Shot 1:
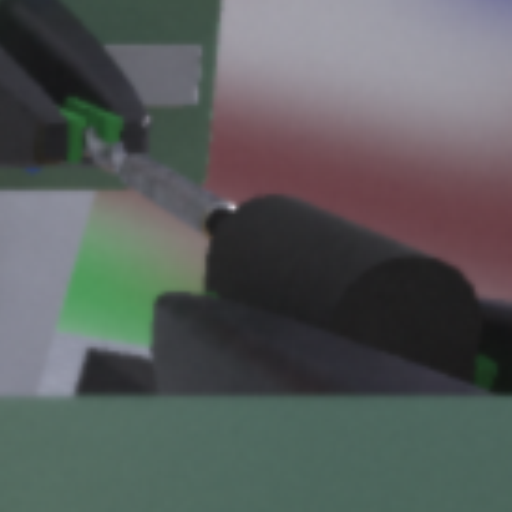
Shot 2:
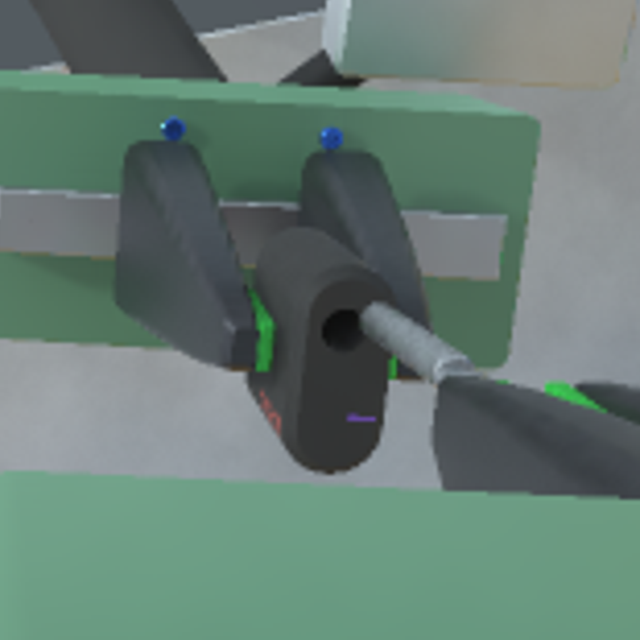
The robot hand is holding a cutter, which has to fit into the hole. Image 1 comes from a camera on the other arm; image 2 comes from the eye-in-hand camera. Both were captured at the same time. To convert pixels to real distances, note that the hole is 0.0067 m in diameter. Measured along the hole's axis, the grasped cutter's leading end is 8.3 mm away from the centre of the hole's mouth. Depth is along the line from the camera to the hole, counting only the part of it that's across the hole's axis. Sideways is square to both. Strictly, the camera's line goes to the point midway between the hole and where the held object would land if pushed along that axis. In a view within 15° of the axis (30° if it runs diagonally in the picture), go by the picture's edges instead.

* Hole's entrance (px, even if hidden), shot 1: [263, 269]
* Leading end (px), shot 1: [221, 222]
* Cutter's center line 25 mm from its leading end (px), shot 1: [148, 177]
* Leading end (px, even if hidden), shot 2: [377, 320]
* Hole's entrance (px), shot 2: [344, 330]
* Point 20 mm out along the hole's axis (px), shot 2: [384, 370]
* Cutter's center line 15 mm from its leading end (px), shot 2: [412, 345]
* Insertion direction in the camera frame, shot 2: [0.01, -0.23, 0.97]
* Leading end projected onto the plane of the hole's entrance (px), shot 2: [361, 305]
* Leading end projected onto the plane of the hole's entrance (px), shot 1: [249, 237]

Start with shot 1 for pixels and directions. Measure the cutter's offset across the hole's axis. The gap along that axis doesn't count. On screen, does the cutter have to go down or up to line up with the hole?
Down

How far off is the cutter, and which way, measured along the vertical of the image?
2 mm toward the top

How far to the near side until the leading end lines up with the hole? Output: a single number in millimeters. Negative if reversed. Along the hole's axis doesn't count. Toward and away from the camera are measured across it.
-4

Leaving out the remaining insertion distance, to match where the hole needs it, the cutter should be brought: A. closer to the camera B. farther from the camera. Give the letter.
B

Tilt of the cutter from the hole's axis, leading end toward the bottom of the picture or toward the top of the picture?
Down

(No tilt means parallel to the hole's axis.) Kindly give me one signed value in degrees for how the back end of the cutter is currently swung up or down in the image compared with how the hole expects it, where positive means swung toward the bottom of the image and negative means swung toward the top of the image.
-2°

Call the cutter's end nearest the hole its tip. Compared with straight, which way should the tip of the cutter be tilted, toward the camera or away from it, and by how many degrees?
Toward the camera, 2°

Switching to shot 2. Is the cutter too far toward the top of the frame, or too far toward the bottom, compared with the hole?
Too far toward the top

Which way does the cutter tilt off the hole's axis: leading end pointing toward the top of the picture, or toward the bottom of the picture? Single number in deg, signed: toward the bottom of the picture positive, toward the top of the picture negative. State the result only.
2

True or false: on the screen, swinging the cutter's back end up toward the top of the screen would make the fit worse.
True
